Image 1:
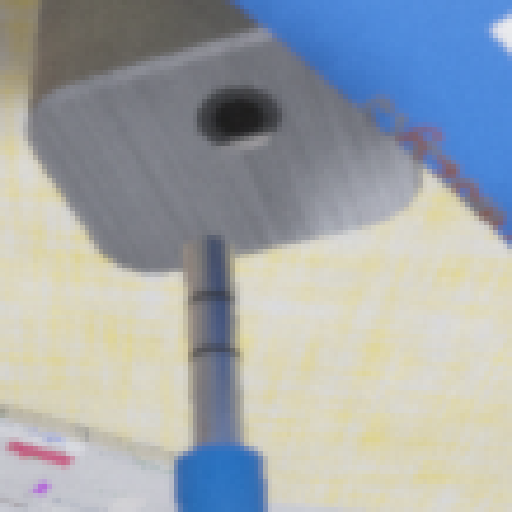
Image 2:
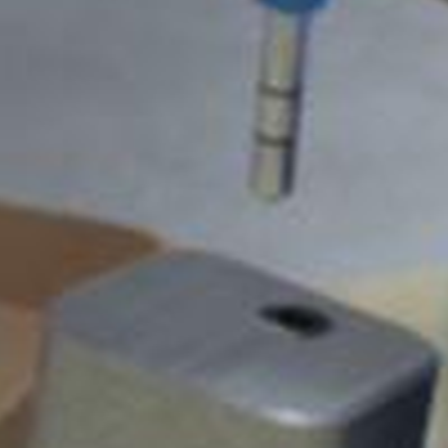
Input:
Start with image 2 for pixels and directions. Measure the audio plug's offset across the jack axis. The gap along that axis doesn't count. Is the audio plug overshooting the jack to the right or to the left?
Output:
left
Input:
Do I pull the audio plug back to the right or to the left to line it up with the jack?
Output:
right
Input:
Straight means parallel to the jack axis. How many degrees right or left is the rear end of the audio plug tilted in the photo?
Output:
3.1° left.
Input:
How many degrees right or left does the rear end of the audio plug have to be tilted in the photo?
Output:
3.1° right.
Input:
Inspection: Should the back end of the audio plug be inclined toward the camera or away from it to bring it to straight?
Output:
The back end should be inclined 3.7° away from the camera.
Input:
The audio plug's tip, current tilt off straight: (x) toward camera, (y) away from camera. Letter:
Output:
y
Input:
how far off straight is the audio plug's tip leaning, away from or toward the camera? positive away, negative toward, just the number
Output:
+3.7°
